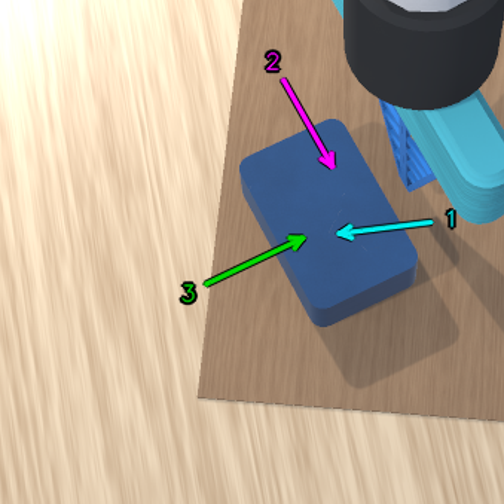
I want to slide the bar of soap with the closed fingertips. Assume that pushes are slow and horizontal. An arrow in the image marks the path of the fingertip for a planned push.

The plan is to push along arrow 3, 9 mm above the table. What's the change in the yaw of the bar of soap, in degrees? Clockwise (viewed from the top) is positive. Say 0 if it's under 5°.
0
